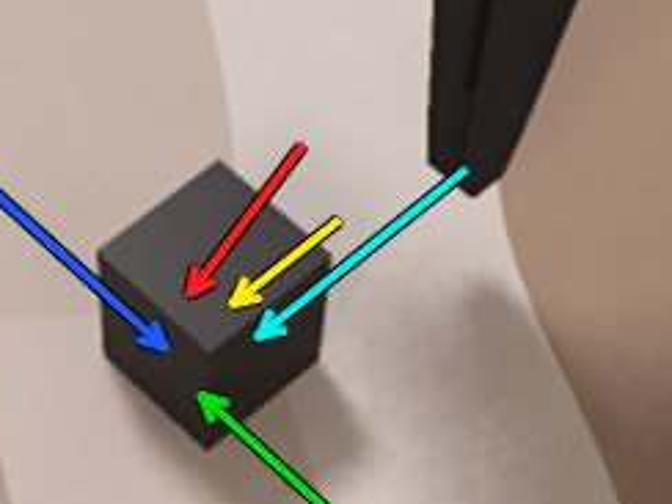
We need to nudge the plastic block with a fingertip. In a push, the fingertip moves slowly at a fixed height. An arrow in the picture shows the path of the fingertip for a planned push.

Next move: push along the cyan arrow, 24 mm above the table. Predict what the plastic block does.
It slides, and turns clockwise by about 35° (seen from above).
